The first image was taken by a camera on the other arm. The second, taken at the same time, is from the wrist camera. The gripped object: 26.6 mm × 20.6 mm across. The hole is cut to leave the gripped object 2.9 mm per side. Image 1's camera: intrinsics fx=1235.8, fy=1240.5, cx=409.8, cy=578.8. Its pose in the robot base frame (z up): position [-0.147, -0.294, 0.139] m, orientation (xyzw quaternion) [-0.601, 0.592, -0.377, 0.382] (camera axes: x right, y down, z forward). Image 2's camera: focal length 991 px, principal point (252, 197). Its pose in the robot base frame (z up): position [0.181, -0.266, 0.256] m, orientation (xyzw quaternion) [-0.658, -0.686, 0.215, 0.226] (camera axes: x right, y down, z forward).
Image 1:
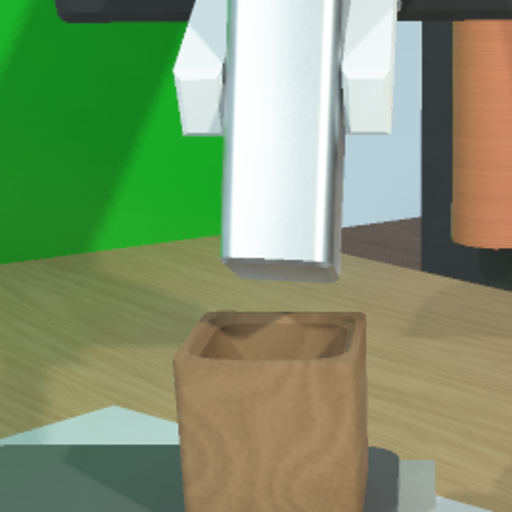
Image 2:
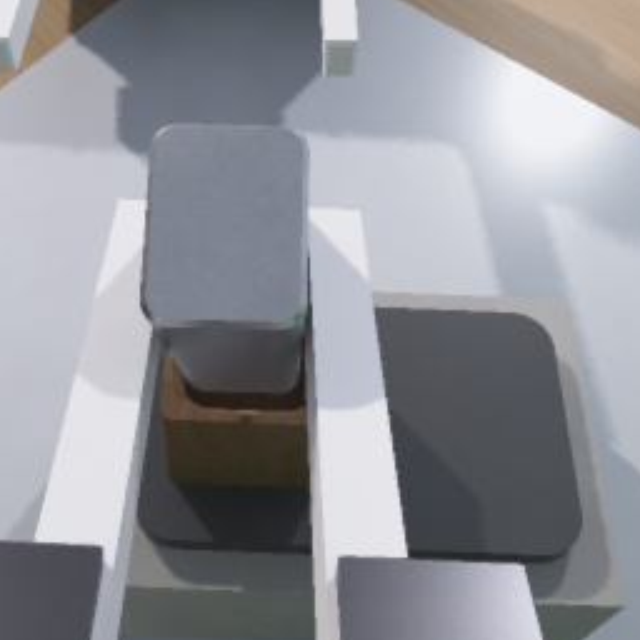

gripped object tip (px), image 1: (281, 273)
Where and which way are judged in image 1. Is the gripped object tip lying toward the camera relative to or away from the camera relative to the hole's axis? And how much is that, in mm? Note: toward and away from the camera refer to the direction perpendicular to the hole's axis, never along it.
3.7 mm away
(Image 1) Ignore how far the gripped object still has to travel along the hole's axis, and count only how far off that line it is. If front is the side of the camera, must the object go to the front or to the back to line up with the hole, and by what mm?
To the front, 3.7 mm.
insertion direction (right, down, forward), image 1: [0.00, 0.91, 0.42]
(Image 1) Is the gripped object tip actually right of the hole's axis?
yes
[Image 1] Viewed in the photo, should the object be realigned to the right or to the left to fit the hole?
Left
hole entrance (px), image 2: (250, 330)
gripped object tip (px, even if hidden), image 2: (244, 321)
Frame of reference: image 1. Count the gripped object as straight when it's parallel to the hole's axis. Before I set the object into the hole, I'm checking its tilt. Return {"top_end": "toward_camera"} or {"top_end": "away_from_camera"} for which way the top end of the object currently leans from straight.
{"top_end": "away_from_camera"}
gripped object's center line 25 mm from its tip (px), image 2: (239, 291)
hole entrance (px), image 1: (275, 334)
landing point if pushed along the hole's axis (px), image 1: (284, 329)
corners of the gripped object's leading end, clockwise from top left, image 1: (221, 261), (327, 266), (336, 283), (241, 278)
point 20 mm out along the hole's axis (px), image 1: (270, 226)
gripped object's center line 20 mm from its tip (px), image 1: (285, 164)
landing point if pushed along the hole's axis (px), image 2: (243, 348)
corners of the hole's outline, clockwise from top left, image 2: (190, 259), (316, 264), (317, 409), (178, 403)
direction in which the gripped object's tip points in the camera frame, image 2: [0.03, 0.31, 0.95]
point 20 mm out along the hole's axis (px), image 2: (253, 277)
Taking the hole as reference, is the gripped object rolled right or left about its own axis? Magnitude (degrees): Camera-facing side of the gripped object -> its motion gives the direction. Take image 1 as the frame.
0 degrees
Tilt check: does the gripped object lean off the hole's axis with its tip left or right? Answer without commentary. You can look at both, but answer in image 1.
left
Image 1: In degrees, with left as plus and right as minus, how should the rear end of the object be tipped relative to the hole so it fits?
+5°
